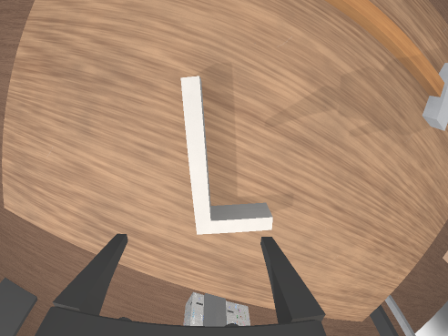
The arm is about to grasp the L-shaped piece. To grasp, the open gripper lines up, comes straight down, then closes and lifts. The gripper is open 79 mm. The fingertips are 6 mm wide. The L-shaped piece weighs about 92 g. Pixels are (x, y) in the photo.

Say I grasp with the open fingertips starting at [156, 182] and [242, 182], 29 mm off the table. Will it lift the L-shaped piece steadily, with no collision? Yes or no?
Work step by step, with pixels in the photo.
Way in: clear.
The fingers overlap it by 3 mm from their tips.
Width at the pads: 15 mm
Once gripped, the pads press on it head-on.
Weight: about 92 g
Center of mass: [211, 176], 11 mm horizontally from the middle of where it's gripped
The pads can hold that.
Answer: Yes
